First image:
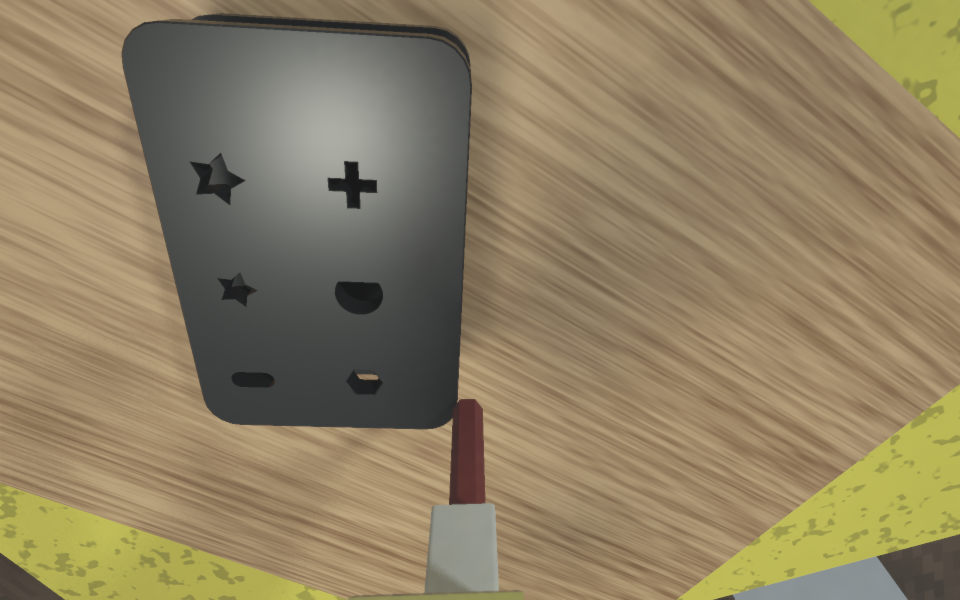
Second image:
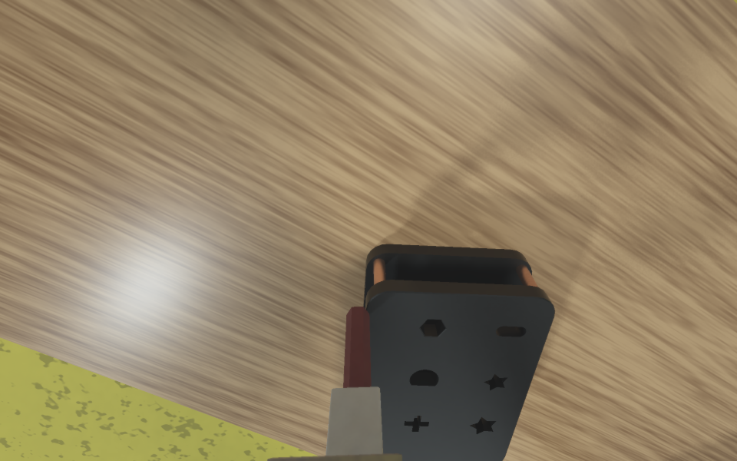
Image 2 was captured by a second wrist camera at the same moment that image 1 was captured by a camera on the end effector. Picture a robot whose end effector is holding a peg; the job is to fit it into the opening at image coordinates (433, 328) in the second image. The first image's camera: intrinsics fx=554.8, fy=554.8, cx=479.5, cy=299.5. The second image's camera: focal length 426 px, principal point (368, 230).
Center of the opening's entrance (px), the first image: (364, 383)
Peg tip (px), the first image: (467, 408)
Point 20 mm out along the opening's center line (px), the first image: (352, 432)
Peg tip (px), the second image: (357, 314)
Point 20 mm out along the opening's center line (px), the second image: (440, 367)
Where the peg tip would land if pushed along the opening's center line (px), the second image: (357, 311)
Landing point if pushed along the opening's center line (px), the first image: (467, 405)
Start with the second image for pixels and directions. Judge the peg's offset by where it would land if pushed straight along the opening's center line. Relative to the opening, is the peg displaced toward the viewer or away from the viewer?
Toward the viewer
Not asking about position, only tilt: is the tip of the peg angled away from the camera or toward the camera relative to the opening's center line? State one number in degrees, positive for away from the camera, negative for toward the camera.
0
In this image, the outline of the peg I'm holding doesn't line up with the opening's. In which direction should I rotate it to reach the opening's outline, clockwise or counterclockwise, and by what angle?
Clockwise, 5°.
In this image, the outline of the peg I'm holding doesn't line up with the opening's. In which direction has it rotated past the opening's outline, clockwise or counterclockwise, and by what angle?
Counterclockwise, 5°.
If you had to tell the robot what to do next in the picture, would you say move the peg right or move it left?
I'd say move it right.
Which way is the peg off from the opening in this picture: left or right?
left
